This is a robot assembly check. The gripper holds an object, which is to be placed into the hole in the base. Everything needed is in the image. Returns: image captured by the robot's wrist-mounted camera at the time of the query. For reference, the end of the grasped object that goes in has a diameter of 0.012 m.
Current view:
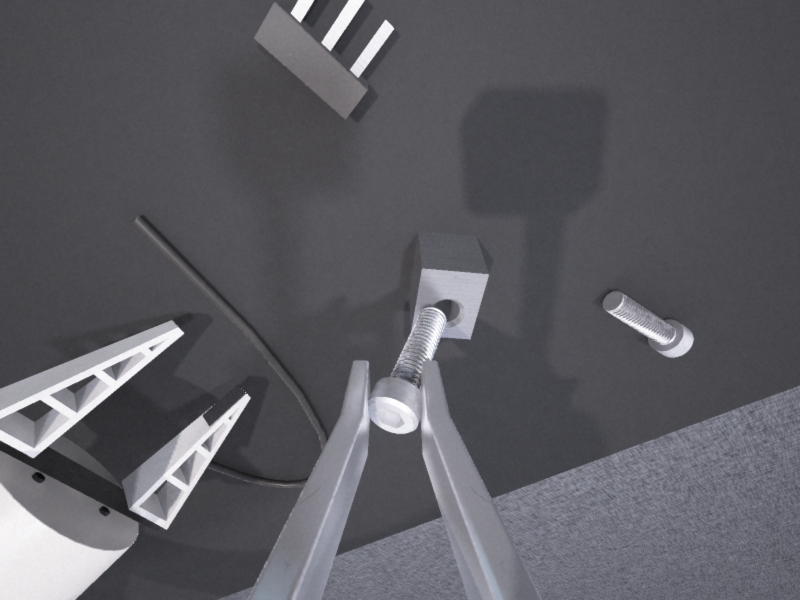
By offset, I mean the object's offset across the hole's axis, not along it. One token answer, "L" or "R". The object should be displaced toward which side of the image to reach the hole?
R
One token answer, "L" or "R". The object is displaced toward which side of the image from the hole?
L
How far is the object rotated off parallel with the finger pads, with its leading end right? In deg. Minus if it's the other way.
+20
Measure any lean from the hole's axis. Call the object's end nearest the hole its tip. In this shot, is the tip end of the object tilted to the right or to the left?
It's tilted to the right.
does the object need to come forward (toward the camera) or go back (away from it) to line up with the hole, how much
back, 2.4 mm
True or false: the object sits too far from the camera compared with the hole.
False
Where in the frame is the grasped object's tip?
[433, 317]
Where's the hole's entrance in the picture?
[446, 313]
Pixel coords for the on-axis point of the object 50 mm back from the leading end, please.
[392, 412]
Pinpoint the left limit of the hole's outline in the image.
[431, 315]
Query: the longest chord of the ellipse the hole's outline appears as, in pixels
29 px
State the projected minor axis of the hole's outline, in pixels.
22 px
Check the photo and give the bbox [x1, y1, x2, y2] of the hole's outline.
[431, 302, 460, 324]
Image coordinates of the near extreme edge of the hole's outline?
[444, 302]
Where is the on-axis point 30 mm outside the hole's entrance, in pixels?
[453, 364]
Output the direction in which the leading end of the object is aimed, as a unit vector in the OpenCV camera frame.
[0.33, -0.61, 0.72]
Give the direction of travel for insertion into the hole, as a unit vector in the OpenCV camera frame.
[-0.01, -0.60, 0.80]
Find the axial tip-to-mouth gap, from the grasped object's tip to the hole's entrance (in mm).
4.1 mm
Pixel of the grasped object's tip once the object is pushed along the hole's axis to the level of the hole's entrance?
[432, 311]
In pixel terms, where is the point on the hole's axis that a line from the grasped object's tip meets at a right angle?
[447, 319]
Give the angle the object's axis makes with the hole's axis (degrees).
20°
